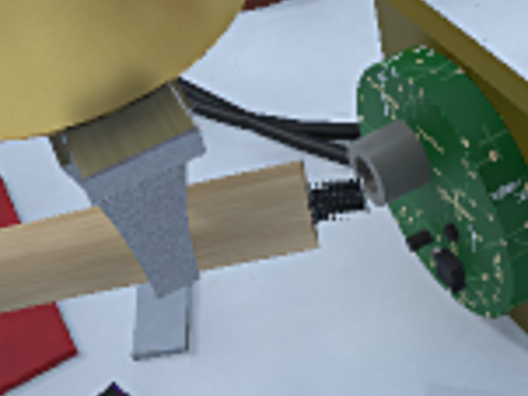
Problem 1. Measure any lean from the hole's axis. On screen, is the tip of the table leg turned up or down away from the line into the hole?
down
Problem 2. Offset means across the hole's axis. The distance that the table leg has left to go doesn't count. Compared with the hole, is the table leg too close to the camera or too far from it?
Too close
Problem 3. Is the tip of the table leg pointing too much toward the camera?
Yes
